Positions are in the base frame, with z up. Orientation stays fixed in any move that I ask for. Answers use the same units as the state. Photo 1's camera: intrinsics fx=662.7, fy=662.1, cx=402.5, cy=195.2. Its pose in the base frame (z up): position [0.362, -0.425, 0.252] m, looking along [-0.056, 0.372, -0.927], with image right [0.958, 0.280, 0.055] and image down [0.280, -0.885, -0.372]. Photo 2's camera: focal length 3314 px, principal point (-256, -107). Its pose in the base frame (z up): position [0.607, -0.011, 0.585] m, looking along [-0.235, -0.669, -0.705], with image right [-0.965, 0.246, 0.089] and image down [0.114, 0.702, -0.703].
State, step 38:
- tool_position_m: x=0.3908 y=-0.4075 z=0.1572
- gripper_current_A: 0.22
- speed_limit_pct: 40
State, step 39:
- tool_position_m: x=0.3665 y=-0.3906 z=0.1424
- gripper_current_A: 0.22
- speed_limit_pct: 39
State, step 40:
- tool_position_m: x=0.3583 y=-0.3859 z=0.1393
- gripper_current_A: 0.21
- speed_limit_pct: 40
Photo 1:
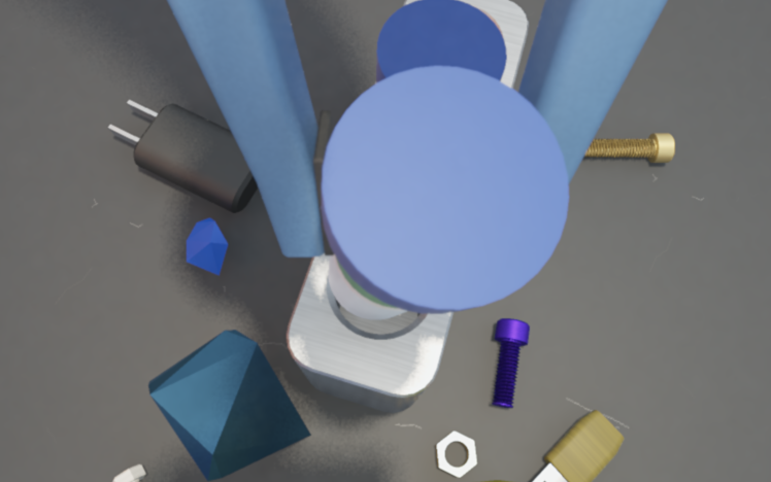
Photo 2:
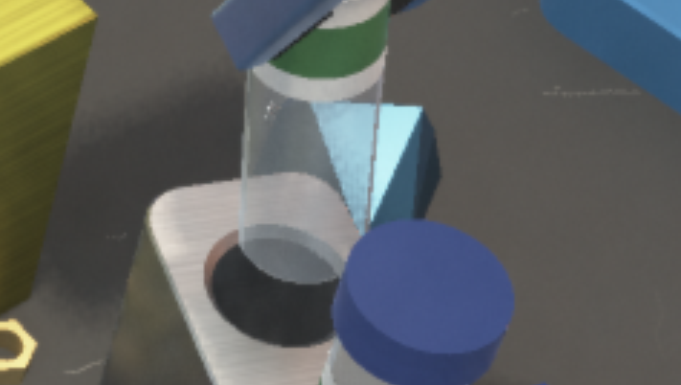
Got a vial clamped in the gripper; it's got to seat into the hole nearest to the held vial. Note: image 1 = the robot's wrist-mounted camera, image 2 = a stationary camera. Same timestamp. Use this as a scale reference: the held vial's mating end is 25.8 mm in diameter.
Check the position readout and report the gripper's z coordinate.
0.1393

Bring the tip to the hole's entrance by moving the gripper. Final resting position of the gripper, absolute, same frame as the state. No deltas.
x=0.3601 y=-0.3855 z=0.1255

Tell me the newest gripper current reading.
0.21 A
